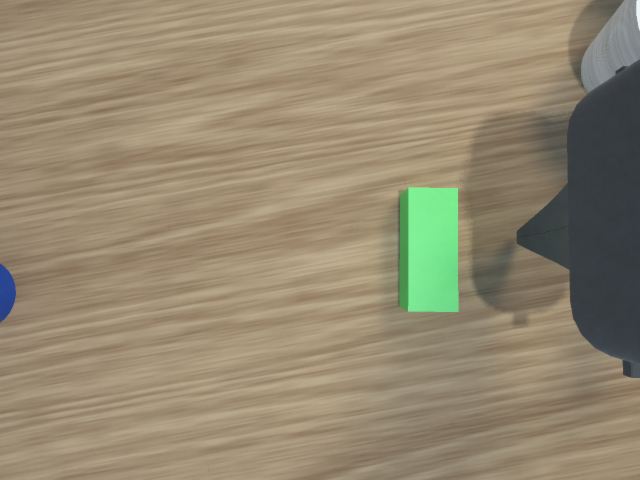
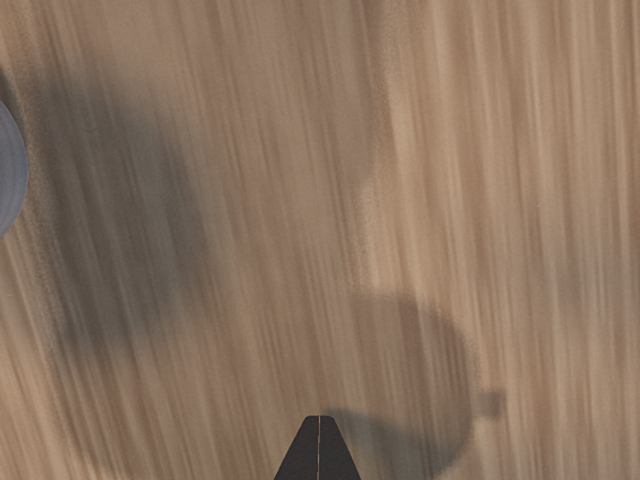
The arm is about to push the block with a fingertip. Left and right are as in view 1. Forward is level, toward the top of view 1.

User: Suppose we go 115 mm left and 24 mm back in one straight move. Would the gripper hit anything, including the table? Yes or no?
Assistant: Yes
